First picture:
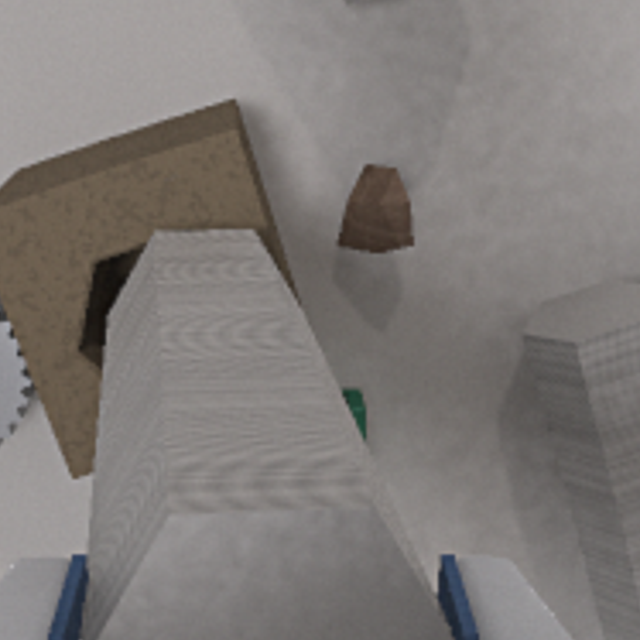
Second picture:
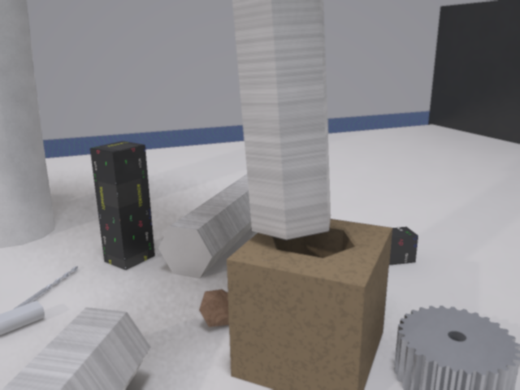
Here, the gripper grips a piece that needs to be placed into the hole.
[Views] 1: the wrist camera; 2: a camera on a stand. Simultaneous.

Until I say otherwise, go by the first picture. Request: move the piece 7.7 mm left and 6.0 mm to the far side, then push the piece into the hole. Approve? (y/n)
No. Tilt the piece's tail end 4.0° left, pivoting on its leading end. Twist it 16.9° counterclockwise, as seen from its tail end. Then make that move, and slide it straight in.
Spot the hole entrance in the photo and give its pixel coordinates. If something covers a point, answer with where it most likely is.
(167, 324)
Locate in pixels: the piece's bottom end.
(205, 312)
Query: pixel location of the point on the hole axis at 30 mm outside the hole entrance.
(159, 369)
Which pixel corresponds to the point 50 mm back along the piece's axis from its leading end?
(220, 389)
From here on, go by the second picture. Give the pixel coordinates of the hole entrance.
(312, 238)
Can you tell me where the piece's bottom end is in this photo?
(292, 223)
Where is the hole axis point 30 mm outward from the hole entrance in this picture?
(314, 177)
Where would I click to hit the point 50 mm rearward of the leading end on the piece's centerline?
(286, 117)
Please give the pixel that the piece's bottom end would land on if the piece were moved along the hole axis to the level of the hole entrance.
(292, 236)
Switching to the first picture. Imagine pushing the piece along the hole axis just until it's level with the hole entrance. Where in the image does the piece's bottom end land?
(206, 303)
